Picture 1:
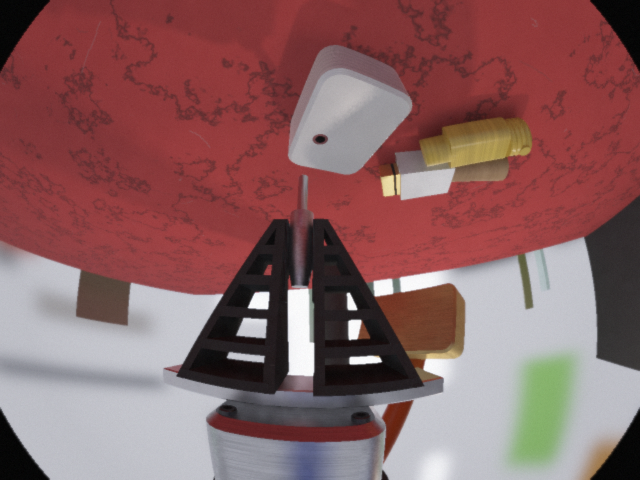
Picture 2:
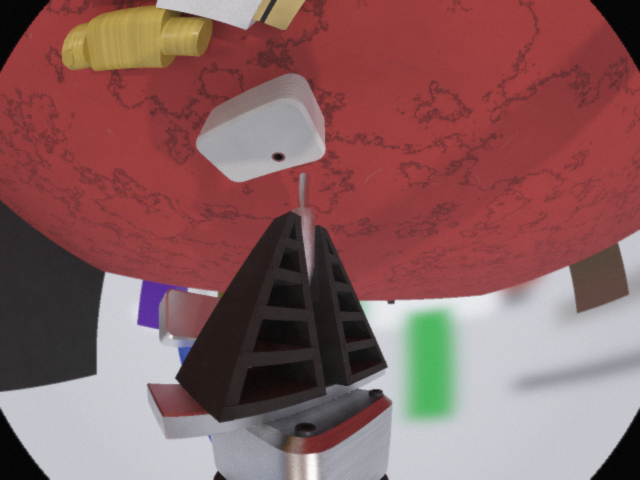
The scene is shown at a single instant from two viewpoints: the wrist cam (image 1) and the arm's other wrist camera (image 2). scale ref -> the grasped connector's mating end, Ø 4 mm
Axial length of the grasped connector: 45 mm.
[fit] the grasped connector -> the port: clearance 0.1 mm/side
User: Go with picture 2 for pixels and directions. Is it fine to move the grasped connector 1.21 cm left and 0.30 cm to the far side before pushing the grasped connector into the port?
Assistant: Yes. It's already straight, so go ahead.

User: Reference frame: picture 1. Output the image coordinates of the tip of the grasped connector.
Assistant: [303, 176]

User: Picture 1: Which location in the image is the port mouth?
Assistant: [320, 139]

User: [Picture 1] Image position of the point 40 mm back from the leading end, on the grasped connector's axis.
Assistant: [300, 271]

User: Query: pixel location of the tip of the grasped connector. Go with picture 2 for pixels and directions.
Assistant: [304, 174]

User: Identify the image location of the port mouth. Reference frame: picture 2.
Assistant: [278, 157]

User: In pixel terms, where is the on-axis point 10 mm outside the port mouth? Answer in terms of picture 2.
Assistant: [276, 173]

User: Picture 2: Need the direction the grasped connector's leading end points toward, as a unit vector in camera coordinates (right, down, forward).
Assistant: [0.00, -0.93, 0.36]

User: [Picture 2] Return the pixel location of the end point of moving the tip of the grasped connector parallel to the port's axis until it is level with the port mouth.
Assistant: [305, 154]

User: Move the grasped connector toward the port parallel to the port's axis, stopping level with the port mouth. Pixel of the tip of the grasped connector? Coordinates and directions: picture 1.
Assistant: [304, 155]
